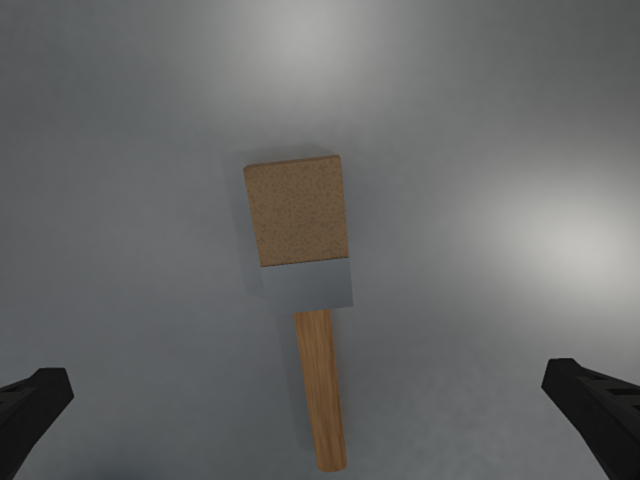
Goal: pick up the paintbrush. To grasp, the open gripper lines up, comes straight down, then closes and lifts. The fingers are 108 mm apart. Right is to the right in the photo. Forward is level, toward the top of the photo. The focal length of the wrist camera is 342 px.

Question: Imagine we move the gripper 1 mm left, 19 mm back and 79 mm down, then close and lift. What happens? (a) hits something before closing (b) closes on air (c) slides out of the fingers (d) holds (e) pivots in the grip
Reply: b

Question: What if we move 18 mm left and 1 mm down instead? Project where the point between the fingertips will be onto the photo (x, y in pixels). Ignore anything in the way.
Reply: (233, 374)

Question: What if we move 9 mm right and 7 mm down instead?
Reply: (346, 355)
